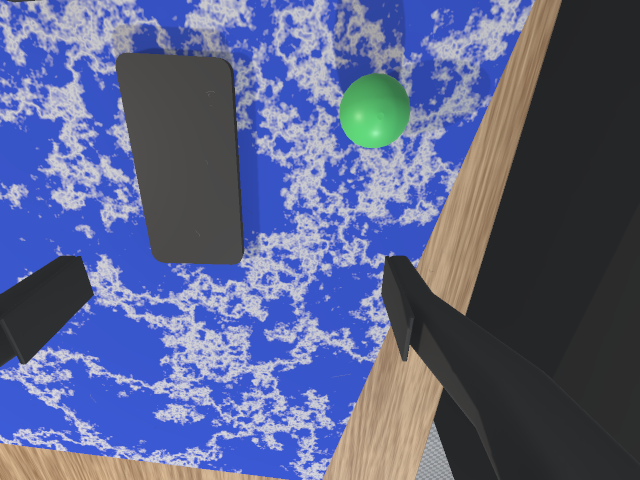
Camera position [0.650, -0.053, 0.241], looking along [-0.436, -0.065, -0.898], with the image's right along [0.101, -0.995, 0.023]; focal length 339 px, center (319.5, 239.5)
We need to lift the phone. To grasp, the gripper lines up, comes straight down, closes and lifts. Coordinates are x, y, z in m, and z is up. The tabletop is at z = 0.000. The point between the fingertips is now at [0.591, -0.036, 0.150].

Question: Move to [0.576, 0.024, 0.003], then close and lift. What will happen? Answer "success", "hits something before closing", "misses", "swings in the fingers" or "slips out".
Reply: success

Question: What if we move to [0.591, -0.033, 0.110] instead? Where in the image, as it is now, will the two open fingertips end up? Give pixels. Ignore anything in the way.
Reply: [140, 222] and [359, 223]

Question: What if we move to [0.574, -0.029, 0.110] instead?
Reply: [136, 257] and [345, 257]

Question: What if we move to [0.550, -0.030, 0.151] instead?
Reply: [94, 372] and [348, 370]

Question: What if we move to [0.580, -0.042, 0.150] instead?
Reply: [116, 306] and [396, 305]

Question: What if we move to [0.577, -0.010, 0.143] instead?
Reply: [30, 293] and [299, 292]

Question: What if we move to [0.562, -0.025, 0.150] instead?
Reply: [74, 344] and [339, 343]

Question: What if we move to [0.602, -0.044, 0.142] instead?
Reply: [124, 233] and [410, 233]
